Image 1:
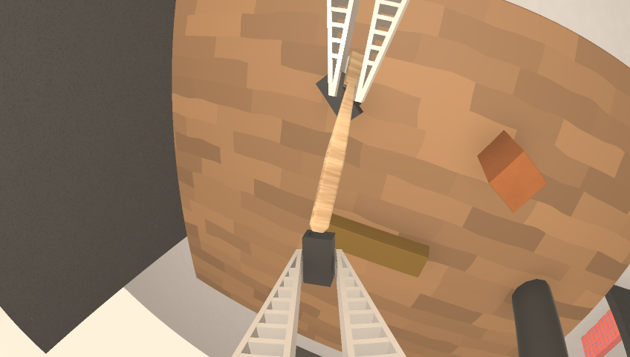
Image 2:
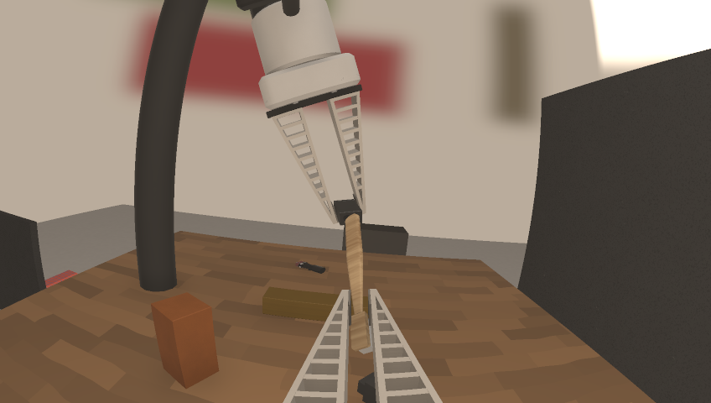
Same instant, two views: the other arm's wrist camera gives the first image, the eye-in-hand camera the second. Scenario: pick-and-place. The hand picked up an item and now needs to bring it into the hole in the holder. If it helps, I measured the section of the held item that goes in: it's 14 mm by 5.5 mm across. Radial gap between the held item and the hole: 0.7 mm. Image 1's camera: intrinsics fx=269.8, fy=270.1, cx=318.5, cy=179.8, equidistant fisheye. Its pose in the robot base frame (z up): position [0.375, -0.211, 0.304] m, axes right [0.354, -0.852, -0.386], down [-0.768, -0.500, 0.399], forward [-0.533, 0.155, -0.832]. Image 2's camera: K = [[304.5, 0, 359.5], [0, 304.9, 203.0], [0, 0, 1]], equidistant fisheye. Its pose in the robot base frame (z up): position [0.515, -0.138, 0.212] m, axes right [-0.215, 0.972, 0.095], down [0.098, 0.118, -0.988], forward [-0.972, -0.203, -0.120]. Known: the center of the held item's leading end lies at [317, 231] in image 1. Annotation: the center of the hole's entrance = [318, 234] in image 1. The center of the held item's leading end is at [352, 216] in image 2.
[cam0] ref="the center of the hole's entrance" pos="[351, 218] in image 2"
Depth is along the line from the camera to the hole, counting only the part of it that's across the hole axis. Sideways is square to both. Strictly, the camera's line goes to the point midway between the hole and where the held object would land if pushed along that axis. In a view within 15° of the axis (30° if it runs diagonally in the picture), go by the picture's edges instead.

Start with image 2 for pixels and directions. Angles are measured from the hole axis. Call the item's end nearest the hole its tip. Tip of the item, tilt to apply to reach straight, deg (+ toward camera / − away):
-12°
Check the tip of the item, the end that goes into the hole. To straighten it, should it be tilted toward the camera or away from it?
Away from it
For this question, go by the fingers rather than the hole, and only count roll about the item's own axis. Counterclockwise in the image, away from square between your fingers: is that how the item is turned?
Yes
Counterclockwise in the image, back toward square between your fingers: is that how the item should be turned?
No
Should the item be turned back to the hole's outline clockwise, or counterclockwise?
clockwise
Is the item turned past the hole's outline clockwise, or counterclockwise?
counterclockwise
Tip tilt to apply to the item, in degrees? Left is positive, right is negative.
+16°
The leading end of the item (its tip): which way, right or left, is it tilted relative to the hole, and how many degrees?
Right, 16°
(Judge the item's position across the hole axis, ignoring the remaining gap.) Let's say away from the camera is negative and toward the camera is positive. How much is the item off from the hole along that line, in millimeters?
+2.8 mm
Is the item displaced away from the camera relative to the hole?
No
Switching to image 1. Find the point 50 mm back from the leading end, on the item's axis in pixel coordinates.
[334, 160]
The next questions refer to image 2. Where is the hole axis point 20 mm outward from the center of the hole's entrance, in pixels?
[355, 225]
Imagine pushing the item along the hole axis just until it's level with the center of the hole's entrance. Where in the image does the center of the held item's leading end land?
[351, 214]
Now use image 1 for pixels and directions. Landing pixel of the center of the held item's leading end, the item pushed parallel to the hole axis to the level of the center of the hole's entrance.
[317, 236]
